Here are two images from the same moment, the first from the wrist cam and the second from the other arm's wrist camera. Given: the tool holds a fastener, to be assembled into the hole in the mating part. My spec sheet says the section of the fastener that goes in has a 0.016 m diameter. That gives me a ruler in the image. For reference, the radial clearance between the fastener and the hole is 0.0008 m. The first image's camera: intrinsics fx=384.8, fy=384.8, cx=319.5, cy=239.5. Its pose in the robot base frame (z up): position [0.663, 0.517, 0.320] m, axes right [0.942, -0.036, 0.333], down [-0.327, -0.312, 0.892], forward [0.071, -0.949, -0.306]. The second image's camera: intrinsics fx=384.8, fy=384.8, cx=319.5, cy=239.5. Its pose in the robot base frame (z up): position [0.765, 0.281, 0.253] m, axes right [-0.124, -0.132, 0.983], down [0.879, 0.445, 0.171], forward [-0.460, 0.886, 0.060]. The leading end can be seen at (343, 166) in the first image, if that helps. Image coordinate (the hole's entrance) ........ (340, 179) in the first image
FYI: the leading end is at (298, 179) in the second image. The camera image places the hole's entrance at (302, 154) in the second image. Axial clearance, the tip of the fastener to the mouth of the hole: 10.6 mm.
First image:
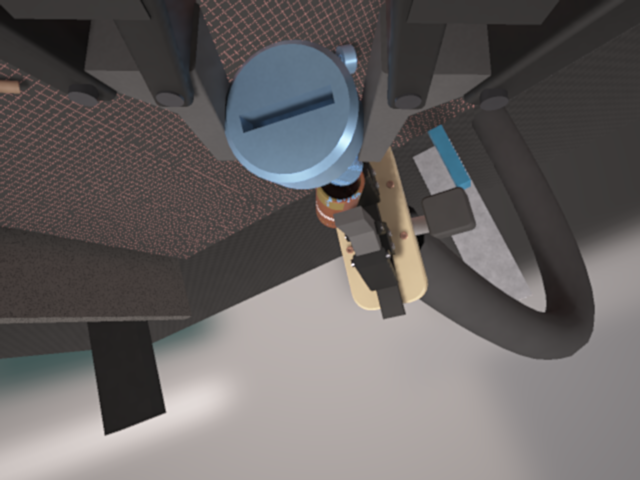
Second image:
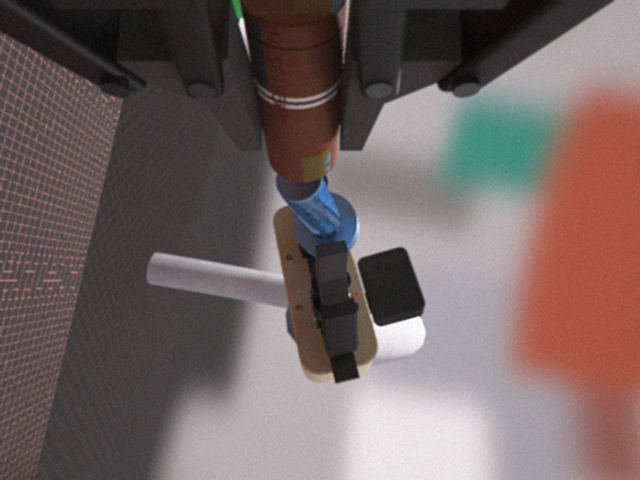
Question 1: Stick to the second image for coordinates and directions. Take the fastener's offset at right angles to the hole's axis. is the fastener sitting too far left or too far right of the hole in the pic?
too far left
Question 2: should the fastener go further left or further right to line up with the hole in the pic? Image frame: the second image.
further right
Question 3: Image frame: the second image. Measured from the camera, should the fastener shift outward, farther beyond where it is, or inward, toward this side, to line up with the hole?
Outward
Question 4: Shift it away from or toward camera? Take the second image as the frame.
Away
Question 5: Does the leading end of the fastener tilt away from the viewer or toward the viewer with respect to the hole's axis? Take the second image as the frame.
Toward
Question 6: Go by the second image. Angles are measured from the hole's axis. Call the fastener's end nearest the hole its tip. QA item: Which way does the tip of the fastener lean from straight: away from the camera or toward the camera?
The tip leans 15.2° toward the camera.
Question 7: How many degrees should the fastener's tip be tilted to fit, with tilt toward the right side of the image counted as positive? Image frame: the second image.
10.1°
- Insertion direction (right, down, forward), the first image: [-0.01, 0.19, 0.98]
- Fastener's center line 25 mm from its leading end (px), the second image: (312, 202)
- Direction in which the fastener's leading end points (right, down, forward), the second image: [-0.15, -0.20, -0.97]
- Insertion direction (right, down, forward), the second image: [0.00, -0.46, -0.89]
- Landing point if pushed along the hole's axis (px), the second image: (296, 157)
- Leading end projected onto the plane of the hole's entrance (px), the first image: (341, 175)
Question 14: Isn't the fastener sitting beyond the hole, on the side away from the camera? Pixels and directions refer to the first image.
Yes
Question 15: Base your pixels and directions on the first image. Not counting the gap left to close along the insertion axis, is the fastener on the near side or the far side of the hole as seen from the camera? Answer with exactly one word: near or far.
far
